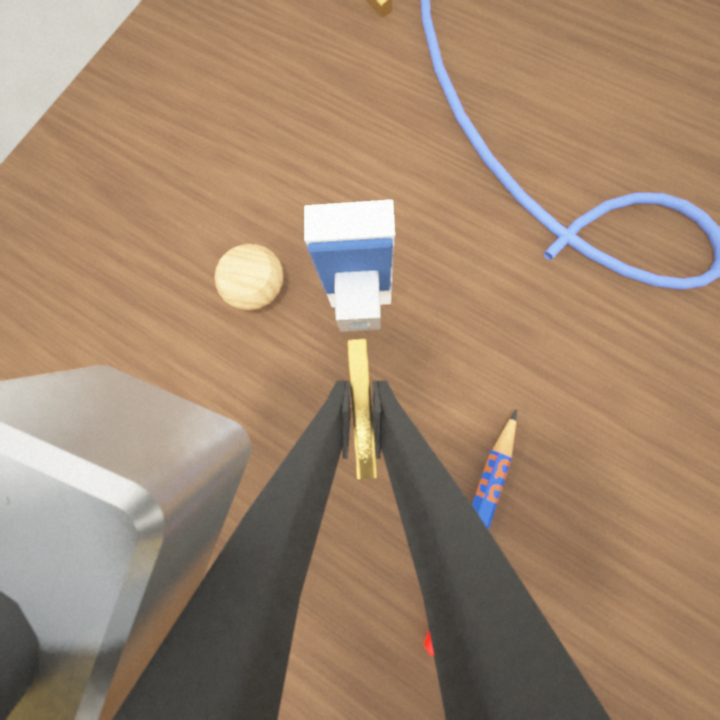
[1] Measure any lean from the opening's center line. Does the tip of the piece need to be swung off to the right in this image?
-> Yes.

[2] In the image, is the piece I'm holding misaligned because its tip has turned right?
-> No

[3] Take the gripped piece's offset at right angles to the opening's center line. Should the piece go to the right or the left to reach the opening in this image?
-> The right

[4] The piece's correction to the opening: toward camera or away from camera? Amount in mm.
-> Toward camera, 4 mm.

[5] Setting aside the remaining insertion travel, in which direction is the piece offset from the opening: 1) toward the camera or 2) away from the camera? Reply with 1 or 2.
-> 2

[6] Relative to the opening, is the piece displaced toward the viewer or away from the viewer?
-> Away from the viewer
